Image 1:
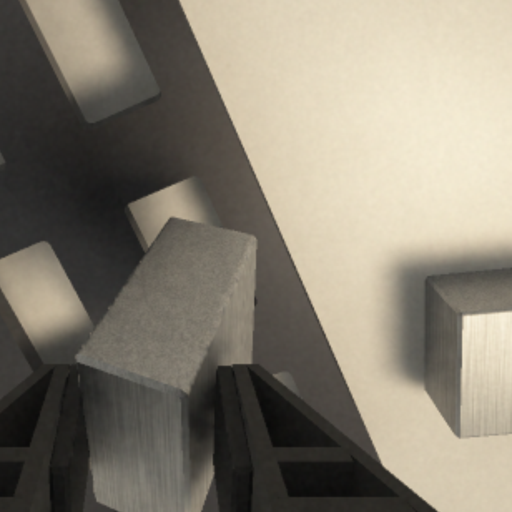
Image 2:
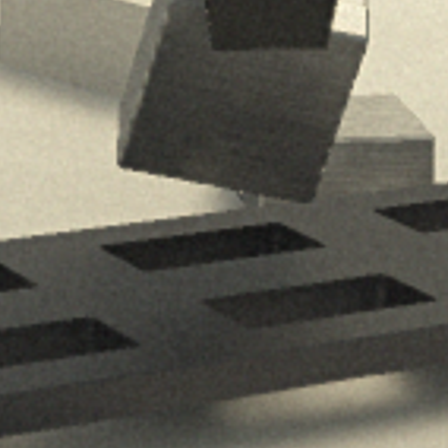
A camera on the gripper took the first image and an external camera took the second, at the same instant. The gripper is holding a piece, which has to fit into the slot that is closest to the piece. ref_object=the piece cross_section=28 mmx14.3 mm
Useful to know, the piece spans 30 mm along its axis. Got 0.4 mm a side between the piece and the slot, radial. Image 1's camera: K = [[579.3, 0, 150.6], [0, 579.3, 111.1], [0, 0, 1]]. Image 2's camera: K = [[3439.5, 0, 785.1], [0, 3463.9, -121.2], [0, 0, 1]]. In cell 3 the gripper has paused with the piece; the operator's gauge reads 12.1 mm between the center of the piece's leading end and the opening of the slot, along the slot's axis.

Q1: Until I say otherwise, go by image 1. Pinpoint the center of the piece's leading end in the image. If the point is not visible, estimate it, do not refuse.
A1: (212, 292)
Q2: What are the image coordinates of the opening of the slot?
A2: (192, 257)
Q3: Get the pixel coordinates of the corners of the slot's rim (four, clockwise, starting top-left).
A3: (122, 206), (198, 173), (259, 305), (186, 334)
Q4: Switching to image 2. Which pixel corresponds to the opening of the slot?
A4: (213, 246)
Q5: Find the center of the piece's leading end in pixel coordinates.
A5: (214, 157)
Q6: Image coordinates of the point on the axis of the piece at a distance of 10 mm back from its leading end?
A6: (233, 102)
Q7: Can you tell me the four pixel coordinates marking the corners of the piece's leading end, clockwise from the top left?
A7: (122, 110), (306, 147), (307, 204), (119, 168)
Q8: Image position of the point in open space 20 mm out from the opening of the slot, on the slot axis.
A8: (216, 106)
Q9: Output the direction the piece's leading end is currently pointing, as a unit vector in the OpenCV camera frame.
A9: [-0.34, 0.81, 0.49]
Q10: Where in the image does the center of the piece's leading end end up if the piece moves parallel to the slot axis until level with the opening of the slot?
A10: (213, 241)
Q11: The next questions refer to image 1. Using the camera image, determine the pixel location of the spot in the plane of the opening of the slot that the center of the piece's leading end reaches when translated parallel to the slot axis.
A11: (205, 257)
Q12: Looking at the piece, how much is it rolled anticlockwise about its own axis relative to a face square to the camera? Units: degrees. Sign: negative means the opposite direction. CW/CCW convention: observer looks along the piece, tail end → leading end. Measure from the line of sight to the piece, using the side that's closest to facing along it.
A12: 18.9
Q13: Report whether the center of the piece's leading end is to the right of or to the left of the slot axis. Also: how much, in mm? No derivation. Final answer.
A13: 2.4 mm right
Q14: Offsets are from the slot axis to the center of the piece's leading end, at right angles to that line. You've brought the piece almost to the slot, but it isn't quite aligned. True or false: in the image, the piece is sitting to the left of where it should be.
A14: False
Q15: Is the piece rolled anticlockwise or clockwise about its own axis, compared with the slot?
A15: clockwise
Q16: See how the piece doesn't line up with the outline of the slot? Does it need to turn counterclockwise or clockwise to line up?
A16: counterclockwise
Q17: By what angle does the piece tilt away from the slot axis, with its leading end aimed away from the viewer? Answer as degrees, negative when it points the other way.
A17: -8.9
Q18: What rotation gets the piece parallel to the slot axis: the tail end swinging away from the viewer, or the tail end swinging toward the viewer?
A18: toward
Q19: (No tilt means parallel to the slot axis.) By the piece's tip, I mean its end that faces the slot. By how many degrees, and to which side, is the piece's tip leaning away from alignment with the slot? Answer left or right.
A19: 26.1 degrees, right
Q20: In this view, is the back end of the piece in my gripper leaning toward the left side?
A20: Yes
